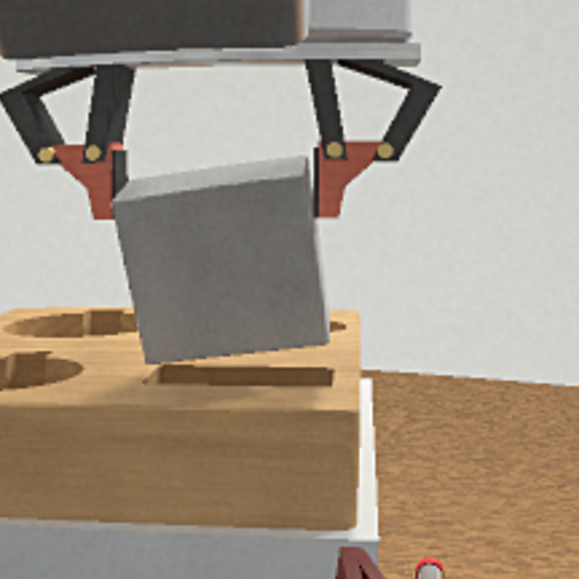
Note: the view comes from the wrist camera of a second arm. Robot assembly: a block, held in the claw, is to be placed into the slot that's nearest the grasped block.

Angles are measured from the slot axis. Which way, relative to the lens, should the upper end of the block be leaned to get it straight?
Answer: Away from the lens

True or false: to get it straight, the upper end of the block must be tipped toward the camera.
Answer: False

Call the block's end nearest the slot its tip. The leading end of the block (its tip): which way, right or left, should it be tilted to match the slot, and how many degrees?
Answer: Left, 9°
